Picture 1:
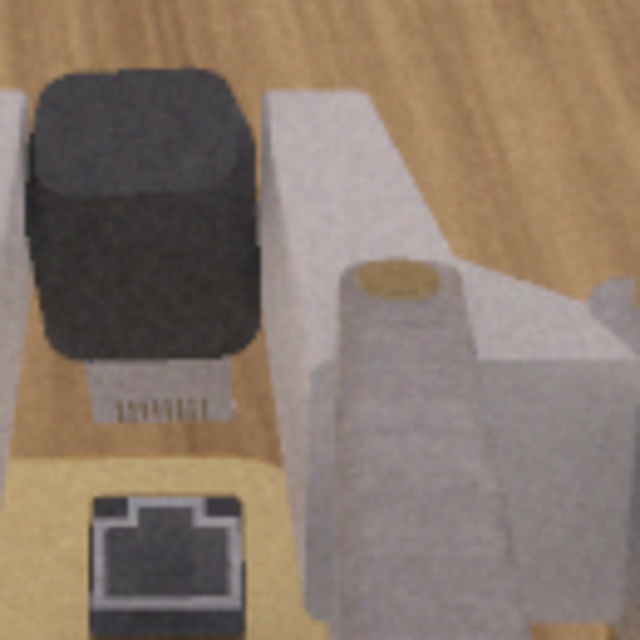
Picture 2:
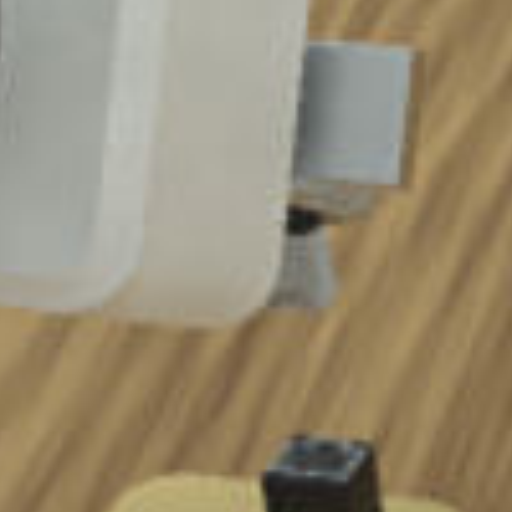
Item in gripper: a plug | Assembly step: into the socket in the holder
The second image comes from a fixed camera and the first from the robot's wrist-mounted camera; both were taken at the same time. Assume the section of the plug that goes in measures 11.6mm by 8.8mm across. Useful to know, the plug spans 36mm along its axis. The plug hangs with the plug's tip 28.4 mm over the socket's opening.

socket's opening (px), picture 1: [166, 562]
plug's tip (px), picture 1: [163, 389]
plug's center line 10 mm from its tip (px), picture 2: [286, 244]
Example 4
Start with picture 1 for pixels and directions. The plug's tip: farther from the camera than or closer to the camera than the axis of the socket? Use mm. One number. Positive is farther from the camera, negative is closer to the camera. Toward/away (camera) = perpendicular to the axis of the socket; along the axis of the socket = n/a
2.3
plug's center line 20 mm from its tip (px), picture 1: [149, 256]
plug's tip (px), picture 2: [297, 300]
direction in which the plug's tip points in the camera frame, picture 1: [0.06, 0.65, 0.76]
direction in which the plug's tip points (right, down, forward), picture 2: [0.15, 0.84, 0.51]
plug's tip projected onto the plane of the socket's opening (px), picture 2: [321, 452]
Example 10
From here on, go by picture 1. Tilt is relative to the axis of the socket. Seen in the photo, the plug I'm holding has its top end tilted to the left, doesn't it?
Yes
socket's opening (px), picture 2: [316, 460]
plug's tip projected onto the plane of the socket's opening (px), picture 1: [166, 540]
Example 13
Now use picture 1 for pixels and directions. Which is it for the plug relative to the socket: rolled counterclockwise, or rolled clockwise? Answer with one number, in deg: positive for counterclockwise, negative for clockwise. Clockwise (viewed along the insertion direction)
0
